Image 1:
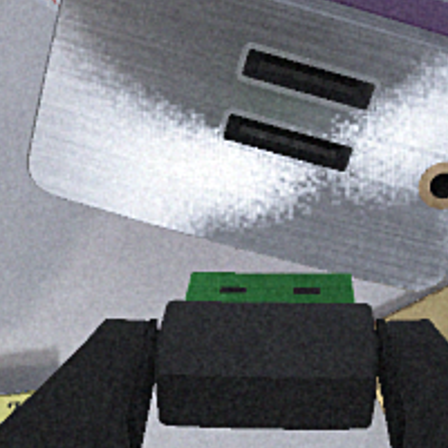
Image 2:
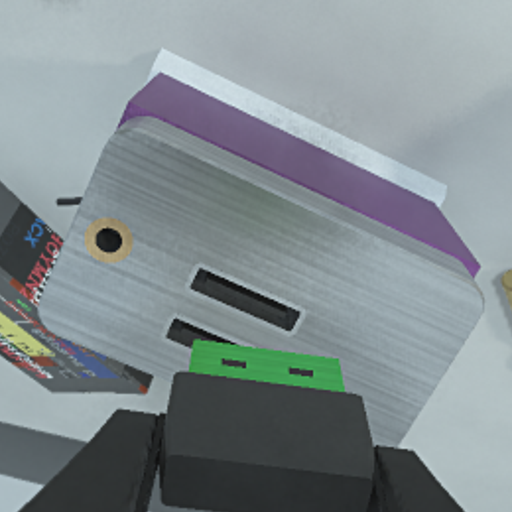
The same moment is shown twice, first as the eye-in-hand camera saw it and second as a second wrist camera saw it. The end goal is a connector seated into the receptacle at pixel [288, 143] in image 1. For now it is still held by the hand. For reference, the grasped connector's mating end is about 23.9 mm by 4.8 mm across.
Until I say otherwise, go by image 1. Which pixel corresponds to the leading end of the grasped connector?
(271,286)

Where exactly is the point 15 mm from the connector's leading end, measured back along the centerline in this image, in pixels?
(268,339)

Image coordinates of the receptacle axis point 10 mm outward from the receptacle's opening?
(288,163)

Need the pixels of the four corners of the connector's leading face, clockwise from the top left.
(191,270), (351,272), (350,300), (192,297)

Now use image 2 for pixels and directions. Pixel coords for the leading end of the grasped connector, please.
(264,360)

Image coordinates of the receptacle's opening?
(245,300)

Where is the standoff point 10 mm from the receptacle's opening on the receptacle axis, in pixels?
(244,321)

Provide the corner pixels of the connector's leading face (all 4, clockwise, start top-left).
(193,338), (339,358), (333,382), (189,363)

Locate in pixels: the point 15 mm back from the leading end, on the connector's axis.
(265,419)

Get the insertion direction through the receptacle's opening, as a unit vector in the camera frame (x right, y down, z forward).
[0.00, -0.31, 0.95]

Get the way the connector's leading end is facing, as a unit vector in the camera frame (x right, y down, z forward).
[-0.02, -0.34, 0.94]

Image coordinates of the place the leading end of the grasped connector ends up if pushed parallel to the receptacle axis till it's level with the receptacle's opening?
(264,267)

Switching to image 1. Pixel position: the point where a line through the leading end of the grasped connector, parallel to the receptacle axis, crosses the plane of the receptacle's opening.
(273,183)

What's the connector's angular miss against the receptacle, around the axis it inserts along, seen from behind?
17 degrees counterclockwise

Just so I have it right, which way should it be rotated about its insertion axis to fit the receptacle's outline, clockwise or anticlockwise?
Clockwise

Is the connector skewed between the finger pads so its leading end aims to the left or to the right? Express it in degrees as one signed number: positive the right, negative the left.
1

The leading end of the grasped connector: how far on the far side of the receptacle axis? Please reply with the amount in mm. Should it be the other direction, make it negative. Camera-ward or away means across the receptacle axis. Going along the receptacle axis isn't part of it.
8.3

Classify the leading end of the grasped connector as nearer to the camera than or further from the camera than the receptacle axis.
further

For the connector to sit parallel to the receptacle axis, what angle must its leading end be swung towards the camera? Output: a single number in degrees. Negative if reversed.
2

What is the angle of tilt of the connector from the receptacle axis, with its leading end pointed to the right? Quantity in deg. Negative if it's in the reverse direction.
1

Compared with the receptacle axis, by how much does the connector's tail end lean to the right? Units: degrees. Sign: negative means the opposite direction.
-1

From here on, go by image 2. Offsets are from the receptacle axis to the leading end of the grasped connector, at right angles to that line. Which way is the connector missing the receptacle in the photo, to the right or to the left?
It's missing it to the right.

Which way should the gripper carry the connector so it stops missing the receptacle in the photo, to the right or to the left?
It should carry it to the left.
